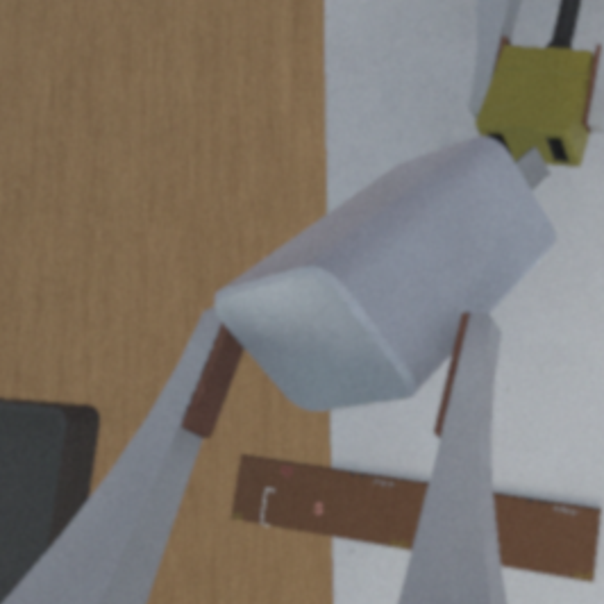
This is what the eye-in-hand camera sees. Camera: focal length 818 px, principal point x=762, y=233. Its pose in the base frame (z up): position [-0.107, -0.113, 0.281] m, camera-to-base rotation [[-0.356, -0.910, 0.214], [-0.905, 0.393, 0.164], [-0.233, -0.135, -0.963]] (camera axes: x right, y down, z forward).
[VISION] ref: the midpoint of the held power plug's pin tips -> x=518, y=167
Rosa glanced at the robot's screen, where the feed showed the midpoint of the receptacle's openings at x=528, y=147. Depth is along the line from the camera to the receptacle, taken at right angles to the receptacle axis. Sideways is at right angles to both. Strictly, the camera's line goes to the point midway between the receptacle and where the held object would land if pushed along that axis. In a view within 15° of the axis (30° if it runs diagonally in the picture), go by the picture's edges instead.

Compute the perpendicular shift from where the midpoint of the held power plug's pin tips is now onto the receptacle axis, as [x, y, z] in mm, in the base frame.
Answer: [-0.8, 2.1, -3.2]

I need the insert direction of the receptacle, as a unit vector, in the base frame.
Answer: [0.84, -0.33, -0.42]

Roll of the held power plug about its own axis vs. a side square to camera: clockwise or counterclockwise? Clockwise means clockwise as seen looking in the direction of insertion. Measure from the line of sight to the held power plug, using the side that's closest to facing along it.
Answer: clockwise

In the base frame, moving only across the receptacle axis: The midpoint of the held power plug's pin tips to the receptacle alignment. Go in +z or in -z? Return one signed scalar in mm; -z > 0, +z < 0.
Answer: 3.2

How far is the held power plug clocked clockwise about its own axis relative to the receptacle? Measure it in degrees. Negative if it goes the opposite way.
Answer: -29

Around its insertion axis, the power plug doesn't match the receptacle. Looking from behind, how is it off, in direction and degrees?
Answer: Counter-clockwise by 29°

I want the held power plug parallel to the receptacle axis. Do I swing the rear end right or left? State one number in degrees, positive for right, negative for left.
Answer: 21

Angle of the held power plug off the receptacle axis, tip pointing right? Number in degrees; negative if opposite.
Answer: 21

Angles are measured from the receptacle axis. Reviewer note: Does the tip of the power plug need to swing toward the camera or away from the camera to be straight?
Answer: The tip needs to swing 16° toward the camera.

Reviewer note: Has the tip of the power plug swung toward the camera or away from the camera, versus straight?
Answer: The tip has swung 16° away from the camera.

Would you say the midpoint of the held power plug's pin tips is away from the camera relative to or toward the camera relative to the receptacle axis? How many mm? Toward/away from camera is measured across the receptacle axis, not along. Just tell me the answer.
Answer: 3.9 mm toward

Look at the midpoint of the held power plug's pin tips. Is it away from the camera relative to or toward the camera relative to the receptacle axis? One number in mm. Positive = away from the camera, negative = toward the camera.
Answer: -3.9

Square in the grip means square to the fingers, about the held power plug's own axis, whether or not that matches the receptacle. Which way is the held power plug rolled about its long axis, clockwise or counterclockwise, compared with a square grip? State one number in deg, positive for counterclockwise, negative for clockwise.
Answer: 25

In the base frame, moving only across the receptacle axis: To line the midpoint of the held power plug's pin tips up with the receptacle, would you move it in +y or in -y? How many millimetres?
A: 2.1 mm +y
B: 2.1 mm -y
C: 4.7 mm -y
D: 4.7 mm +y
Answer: A
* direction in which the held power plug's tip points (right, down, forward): [0.31, -0.54, 0.79]
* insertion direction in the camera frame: [0.10, -0.84, 0.53]
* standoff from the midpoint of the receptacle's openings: 8.1 mm
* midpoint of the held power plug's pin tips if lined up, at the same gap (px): x=519, y=177
